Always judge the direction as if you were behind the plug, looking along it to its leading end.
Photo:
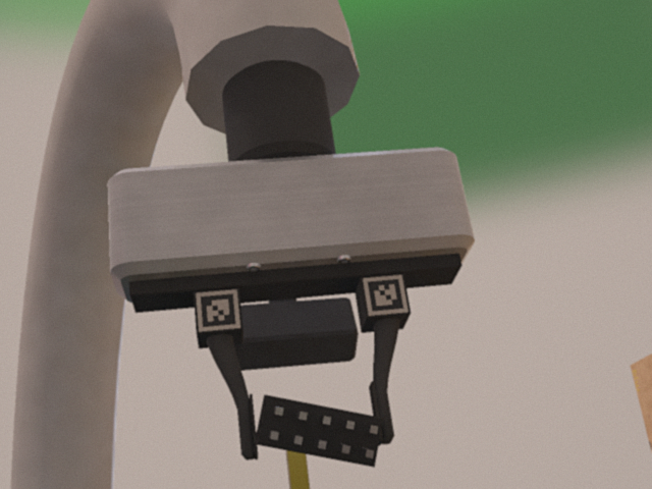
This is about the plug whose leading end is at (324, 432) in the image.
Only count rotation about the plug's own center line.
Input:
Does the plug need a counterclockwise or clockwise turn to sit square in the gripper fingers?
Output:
clockwise

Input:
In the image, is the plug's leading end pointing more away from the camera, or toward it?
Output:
toward

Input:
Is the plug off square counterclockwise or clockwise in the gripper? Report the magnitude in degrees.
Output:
counterclockwise, 17°
